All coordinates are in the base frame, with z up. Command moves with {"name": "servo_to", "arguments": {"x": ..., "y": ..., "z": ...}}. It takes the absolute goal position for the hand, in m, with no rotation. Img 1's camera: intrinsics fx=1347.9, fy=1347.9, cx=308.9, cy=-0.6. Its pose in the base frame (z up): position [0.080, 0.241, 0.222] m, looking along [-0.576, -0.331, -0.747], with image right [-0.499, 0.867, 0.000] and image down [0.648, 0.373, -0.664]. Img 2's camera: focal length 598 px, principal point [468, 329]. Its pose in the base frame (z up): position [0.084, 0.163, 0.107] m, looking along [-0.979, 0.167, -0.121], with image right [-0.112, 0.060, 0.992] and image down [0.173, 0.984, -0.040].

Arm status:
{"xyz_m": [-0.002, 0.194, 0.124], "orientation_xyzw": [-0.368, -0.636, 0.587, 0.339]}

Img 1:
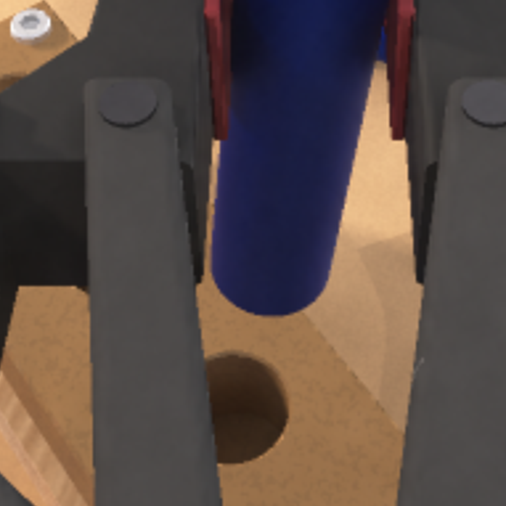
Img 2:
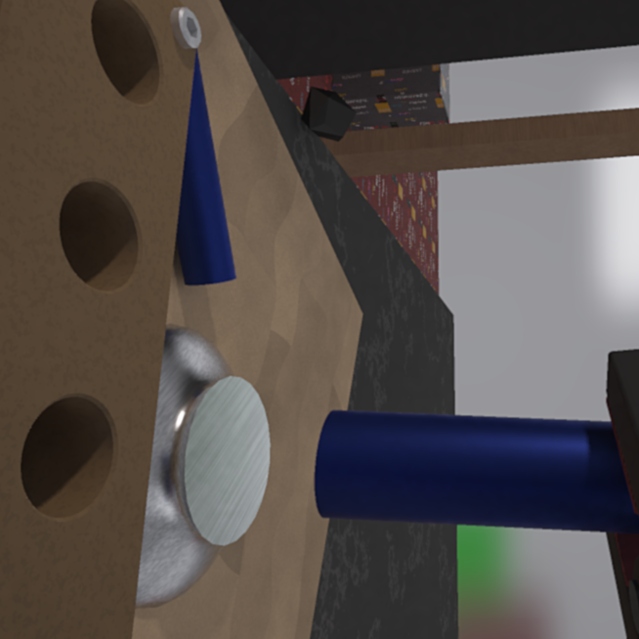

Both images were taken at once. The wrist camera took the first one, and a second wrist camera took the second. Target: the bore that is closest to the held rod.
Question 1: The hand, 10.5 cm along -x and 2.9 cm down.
{"name": "servo_to", "arguments": {"x": -0.107, "y": 0.194, "z": 0.095}}

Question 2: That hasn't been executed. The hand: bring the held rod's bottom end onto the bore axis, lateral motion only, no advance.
{"name": "servo_to", "arguments": {"x": 0.004, "y": 0.190, "z": 0.124}}
